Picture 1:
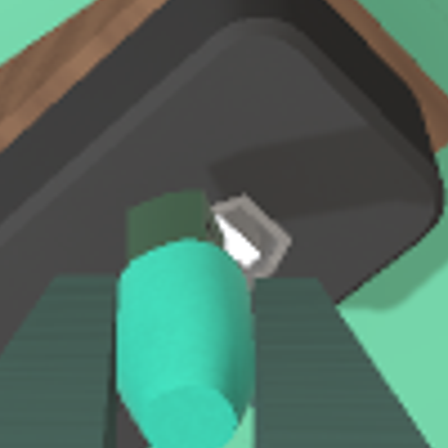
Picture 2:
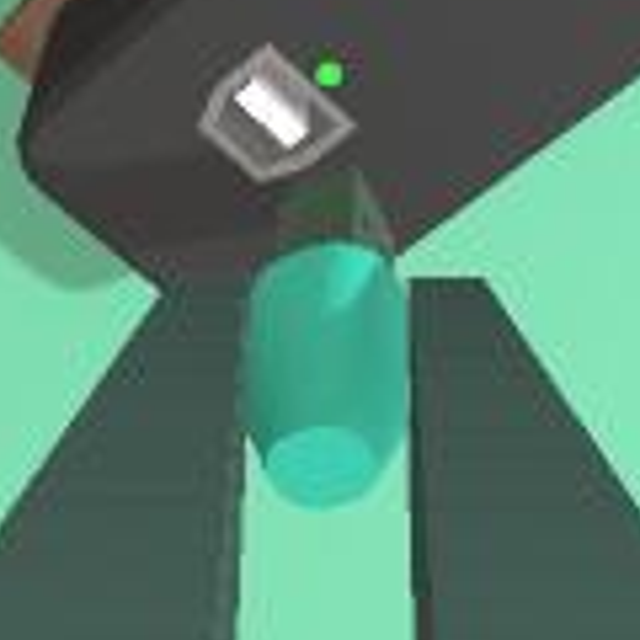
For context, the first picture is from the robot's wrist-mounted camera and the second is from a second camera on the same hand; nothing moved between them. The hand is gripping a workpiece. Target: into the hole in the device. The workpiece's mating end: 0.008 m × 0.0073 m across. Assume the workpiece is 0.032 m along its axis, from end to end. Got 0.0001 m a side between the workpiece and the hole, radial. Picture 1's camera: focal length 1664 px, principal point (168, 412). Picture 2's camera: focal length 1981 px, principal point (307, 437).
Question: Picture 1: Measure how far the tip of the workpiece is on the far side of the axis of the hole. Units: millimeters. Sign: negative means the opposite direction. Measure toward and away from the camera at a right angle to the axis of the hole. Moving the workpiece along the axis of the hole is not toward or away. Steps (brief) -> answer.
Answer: Picture 1: tip at (180, 225), hole at (232, 246)
Picture 2: tip at (335, 216), hole at (270, 120)
Let g be the gap along the axis, d the offset away from picture 1's camera, and s the offset to the right in picture 1
s ≈ -5.1 mm
In picture 1 it looks -2.4 mm out along the axis: 0.53 g + 0.85 d + 0.02 s = -2.4
In picture 2 it looks 7.2 mm out along the axis: 0.52 g - 0.84 d + 0.15 s = 7.2
Solving: g = 5.5 mm, d = -6.1 mm
Answer: -6.1

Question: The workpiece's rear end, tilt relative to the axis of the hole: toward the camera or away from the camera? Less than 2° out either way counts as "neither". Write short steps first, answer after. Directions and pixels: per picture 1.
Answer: If it were straight, the workpiece would be seen about 31° from end-on
It's seen about 31° from end-on
Its rear end leans 31 - 31 = 0°
Answer: neither

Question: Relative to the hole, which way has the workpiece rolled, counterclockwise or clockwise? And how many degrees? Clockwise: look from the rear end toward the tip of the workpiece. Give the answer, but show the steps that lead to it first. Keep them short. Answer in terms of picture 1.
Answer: Across its tip, its midline runs from (146, 239) to (214, 211)
Matched to the hole, that would run from (153, 248) to (207, 203)
So it's rolled about 19° clockwise
Answer: 19° clockwise
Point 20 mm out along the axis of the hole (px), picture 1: (243, 359)
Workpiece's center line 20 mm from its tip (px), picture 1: (185, 342)
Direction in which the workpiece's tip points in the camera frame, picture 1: [-0.02, -0.61, 0.80]
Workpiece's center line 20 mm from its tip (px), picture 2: (327, 366)
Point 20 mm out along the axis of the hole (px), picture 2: (255, 259)
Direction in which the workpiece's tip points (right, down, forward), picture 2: [0.04, -0.64, 0.76]
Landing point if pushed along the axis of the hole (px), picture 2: (337, 180)
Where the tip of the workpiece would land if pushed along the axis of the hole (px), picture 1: (178, 197)

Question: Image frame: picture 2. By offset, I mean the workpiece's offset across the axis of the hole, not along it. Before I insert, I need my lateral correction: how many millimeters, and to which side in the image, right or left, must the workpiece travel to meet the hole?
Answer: 6.0 mm, left
